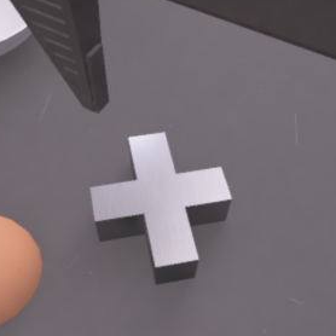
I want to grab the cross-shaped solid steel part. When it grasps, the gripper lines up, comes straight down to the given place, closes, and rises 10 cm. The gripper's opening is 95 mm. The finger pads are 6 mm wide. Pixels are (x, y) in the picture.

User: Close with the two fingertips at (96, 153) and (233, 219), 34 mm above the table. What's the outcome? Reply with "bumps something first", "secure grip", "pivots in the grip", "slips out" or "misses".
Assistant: misses
